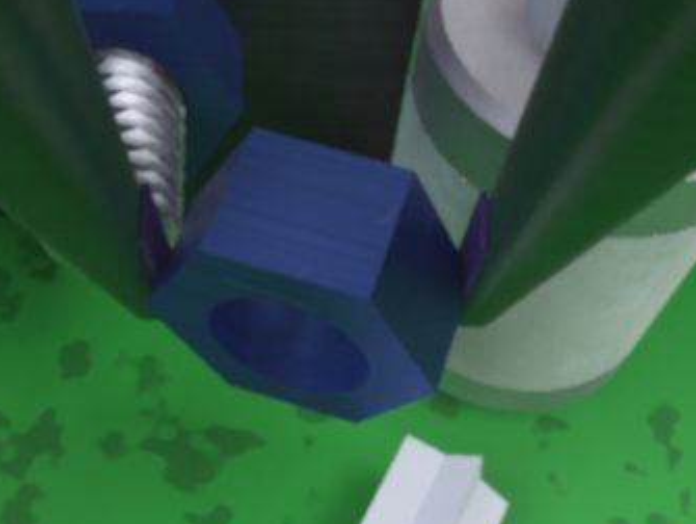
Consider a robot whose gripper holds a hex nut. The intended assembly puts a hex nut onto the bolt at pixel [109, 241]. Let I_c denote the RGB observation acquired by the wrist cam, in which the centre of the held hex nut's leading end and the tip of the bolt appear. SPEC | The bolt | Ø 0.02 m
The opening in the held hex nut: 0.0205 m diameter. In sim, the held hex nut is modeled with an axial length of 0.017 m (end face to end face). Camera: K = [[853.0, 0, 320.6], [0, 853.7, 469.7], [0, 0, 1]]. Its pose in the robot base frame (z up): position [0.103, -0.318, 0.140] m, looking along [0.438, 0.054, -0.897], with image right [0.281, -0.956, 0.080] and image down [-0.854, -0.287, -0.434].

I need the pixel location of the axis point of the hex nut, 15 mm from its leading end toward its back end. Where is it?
[293, 334]
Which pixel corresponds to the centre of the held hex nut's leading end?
[331, 235]
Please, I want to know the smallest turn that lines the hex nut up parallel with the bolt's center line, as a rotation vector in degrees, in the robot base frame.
[-2, 7, 21]
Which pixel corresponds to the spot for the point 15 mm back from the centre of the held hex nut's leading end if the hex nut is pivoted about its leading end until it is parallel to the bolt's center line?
[339, 334]
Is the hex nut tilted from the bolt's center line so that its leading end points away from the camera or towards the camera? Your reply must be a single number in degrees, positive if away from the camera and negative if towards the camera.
-8
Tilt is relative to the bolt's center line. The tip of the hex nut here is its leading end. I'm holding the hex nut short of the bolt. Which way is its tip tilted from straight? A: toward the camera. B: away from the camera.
A
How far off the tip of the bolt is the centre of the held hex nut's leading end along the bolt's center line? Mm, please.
8 mm
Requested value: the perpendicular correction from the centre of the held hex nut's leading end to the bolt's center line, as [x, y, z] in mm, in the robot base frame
[-9.8, 27.9, -10.9]
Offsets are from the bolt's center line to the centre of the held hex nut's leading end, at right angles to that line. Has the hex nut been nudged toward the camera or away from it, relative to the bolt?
Toward it
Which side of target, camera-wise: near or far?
Near.
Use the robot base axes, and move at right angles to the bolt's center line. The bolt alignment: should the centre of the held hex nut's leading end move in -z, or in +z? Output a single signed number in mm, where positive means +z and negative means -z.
-11
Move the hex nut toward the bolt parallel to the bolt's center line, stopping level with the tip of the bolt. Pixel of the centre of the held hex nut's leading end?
[328, 188]
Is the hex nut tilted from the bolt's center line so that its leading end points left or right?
right
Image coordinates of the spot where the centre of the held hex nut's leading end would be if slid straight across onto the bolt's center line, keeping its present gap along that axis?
[106, 287]
